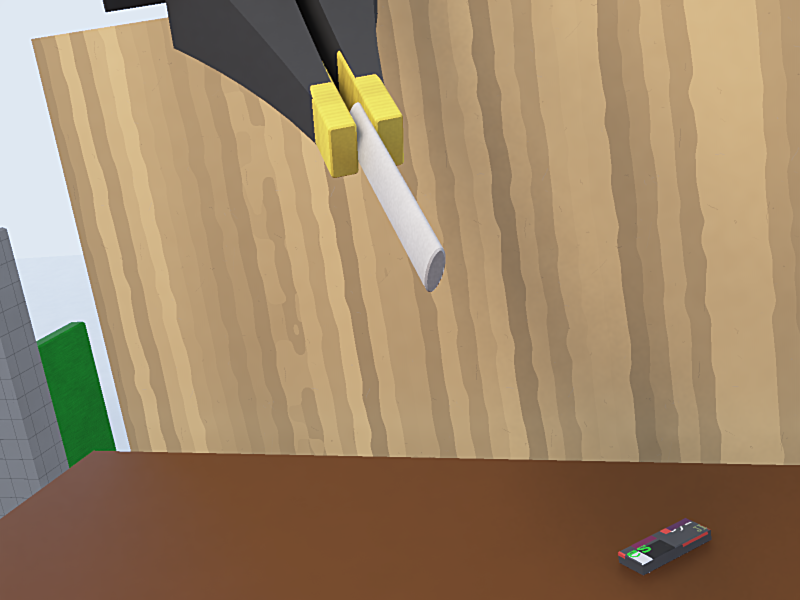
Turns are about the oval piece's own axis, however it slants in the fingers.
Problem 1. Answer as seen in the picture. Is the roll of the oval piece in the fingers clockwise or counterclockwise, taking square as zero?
clockwise
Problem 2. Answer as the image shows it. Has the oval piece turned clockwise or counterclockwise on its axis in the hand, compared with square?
clockwise
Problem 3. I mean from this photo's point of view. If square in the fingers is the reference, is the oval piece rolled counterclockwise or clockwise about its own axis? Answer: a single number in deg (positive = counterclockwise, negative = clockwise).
-11.5
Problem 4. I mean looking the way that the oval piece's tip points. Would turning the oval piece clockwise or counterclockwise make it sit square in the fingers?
clockwise
